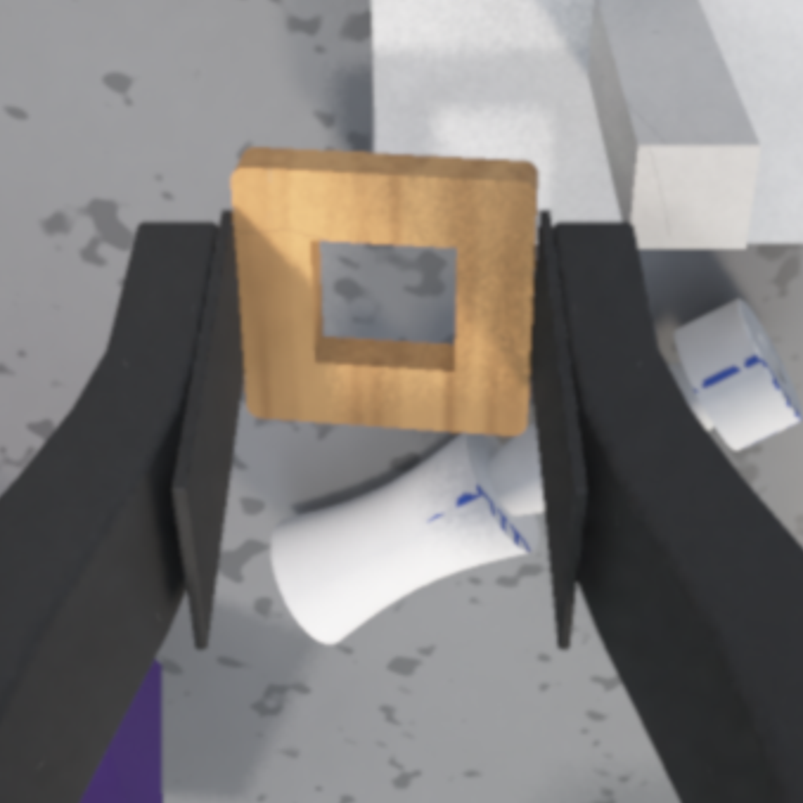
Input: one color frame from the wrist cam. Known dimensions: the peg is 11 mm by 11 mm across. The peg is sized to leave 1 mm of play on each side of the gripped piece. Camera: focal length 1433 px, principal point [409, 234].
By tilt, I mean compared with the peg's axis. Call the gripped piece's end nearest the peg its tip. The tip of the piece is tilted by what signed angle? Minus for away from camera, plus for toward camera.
-5°

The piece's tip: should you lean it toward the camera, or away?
toward

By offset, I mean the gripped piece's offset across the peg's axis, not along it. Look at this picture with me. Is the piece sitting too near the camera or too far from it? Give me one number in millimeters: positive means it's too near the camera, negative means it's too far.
-3 mm

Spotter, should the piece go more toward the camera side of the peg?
Yes

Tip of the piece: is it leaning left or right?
Right.

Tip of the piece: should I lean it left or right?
Left.

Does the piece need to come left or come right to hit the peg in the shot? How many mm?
Right, 29 mm
